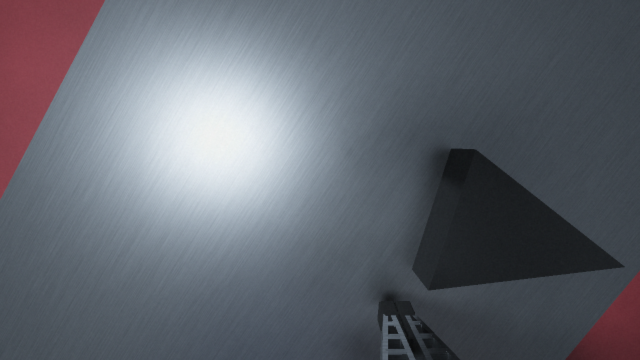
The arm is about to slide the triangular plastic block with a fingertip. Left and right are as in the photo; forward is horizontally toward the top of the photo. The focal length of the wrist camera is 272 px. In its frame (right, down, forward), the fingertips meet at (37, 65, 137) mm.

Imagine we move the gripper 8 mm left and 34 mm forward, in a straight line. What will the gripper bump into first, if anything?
Nothing
